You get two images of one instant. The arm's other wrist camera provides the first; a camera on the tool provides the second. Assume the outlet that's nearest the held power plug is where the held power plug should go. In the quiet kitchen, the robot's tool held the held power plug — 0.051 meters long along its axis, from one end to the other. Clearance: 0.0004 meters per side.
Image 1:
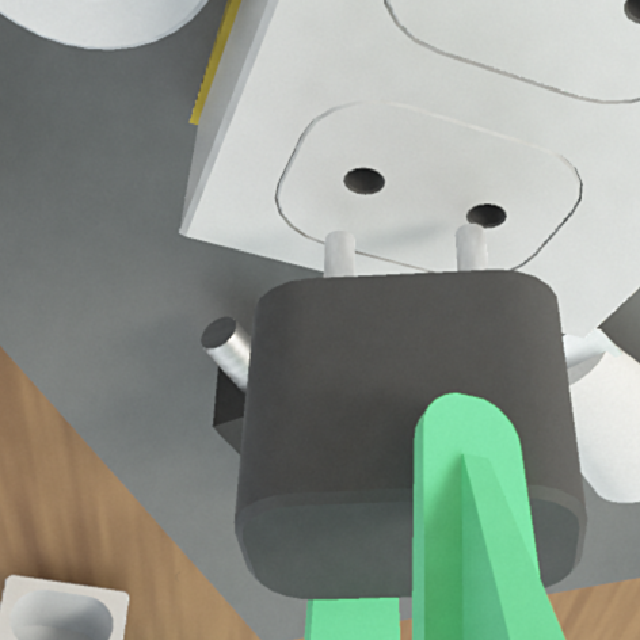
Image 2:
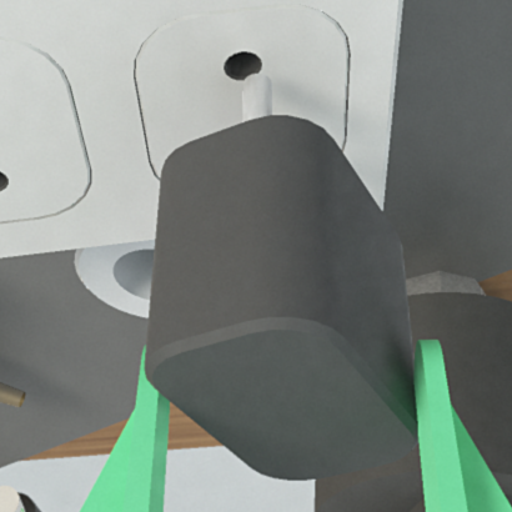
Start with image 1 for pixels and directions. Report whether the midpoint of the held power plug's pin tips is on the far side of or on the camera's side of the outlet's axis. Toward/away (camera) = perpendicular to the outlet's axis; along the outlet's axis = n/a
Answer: Far side
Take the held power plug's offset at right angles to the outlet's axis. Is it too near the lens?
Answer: No
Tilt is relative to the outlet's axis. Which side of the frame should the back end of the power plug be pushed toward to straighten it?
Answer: Left
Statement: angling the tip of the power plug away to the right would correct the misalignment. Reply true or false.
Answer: true
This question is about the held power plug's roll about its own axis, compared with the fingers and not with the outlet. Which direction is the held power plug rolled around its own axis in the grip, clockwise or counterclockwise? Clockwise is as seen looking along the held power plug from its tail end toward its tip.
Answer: Counterclockwise
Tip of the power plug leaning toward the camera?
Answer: No
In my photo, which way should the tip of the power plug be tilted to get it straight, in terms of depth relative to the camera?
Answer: Toward the camera
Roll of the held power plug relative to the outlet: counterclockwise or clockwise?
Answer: Counterclockwise
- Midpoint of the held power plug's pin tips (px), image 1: (404, 234)
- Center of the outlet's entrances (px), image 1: (426, 199)
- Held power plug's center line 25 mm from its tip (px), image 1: (407, 371)
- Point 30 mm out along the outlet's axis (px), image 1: (421, 381)
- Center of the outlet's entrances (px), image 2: (245, 110)
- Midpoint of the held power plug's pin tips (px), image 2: (285, 121)
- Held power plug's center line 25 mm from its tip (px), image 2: (287, 247)
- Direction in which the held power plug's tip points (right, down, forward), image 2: [0.00, -0.78, 0.62]
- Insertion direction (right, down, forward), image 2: [-0.13, -0.77, 0.62]
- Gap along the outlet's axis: 2 mm
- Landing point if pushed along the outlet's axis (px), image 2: (283, 110)
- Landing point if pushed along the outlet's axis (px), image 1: (405, 221)
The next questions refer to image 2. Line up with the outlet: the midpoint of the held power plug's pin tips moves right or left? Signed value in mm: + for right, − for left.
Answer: -6
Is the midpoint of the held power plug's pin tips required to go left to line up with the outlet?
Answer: Yes
